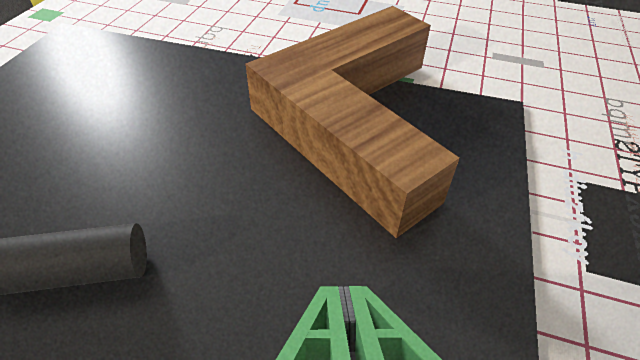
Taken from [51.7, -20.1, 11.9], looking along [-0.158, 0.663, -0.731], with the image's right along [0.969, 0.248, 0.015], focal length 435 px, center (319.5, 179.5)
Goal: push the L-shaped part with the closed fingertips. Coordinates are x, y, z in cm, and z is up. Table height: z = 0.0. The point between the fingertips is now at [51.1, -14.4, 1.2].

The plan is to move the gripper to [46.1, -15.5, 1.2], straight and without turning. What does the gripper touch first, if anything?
Nothing

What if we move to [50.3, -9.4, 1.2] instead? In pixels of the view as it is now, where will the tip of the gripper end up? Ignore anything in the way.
[351, 167]

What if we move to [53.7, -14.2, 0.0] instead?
[433, 335]

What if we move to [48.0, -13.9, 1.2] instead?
[244, 258]

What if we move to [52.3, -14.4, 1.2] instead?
[389, 310]

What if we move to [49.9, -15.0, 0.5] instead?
[298, 319]
